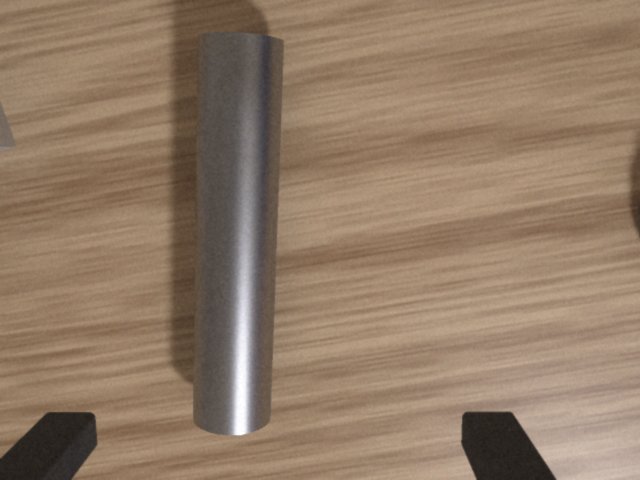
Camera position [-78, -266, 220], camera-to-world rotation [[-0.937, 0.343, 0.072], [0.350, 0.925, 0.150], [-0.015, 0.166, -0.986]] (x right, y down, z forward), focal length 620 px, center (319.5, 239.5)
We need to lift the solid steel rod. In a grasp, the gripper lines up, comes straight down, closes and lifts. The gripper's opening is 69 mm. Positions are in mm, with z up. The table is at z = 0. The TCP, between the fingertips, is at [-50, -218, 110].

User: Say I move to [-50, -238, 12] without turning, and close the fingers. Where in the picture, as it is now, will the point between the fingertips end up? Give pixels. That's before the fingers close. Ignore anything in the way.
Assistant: [282, 243]

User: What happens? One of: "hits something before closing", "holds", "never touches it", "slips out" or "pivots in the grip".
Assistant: holds
